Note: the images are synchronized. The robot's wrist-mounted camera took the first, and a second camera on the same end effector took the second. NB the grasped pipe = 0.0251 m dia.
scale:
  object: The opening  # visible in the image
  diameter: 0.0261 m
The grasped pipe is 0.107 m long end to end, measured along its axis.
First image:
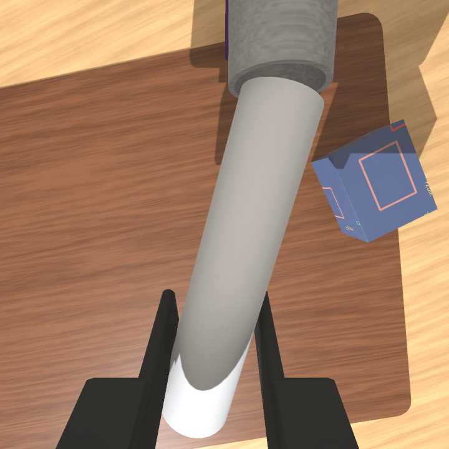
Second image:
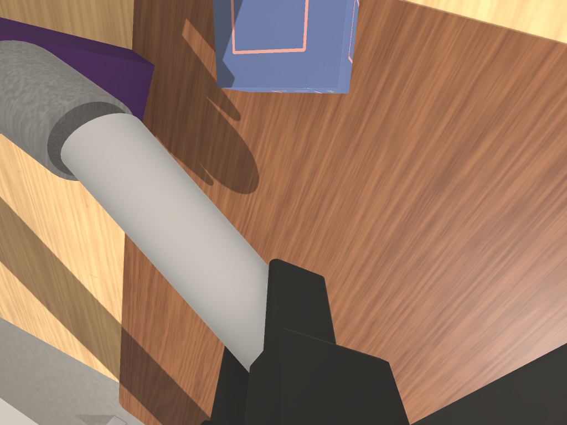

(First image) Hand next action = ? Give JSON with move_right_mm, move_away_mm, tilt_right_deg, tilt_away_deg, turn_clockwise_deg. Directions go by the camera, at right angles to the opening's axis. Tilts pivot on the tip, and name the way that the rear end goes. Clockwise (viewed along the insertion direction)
{"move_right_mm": -1.0, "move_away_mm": -1.1, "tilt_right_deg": 15, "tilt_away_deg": 4, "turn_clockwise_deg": 0}
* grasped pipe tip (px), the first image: [281, 99]
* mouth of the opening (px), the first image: [278, 86]
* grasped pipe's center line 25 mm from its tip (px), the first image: [257, 181]
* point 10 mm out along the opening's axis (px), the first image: [277, 122]
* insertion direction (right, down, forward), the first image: [0.00, -0.99, -0.15]
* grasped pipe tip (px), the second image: [106, 143]
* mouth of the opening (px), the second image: [95, 141]
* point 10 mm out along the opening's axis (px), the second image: [118, 158]
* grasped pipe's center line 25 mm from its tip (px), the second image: [159, 203]
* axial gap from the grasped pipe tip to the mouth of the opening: 3.4 mm
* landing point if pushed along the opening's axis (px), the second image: [98, 137]
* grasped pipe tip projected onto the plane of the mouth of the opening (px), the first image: [281, 87]
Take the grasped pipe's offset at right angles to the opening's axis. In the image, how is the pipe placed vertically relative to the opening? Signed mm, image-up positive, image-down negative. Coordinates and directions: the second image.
+1.5 mm
